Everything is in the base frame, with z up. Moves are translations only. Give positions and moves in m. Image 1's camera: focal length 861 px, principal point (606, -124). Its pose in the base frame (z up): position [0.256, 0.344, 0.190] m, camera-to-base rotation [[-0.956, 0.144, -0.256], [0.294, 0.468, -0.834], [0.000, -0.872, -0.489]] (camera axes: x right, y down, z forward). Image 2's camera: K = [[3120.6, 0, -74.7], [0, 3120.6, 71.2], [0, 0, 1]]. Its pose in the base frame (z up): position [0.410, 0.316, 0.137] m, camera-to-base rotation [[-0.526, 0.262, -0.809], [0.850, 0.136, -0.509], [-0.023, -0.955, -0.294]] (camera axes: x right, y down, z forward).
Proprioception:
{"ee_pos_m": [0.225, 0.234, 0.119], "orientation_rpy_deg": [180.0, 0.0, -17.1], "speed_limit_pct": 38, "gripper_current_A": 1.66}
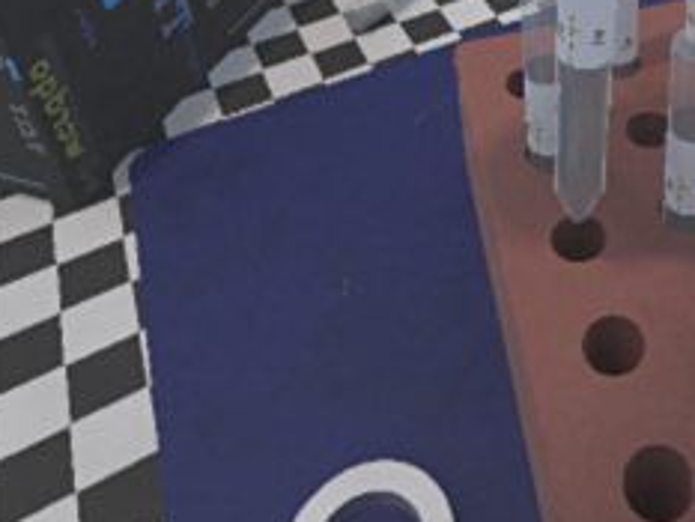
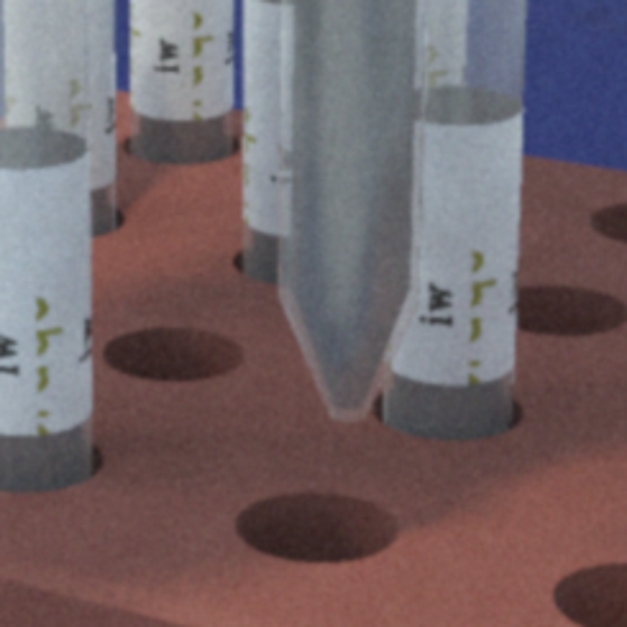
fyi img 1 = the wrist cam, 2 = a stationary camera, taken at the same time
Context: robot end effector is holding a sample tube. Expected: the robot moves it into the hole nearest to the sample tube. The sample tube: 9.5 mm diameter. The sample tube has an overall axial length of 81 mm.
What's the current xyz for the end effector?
[0.225, 0.234, 0.119]
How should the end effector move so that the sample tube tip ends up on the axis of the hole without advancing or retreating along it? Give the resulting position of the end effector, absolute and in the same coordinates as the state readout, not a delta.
[0.224, 0.231, 0.119]
